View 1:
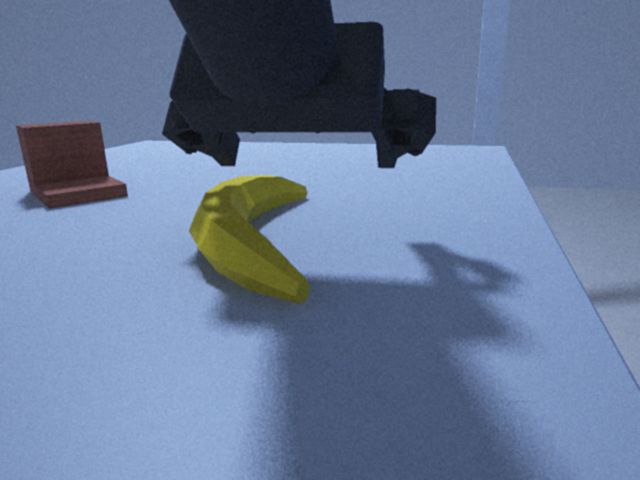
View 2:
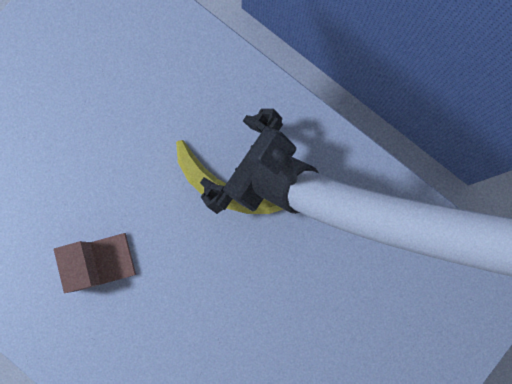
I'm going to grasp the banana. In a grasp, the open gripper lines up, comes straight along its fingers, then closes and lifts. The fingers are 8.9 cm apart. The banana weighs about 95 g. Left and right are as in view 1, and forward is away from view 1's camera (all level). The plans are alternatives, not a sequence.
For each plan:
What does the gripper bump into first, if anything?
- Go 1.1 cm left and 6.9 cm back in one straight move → Nothing
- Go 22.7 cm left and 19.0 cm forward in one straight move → The stepped block
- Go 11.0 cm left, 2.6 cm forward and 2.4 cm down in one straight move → The banana
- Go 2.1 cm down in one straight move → The banana
